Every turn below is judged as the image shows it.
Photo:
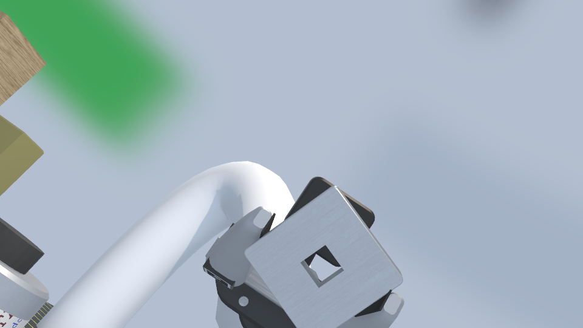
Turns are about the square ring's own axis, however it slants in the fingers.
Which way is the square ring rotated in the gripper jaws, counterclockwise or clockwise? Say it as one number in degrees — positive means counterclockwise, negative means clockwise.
-21
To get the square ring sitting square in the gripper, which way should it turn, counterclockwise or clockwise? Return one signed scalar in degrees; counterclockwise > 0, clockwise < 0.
21
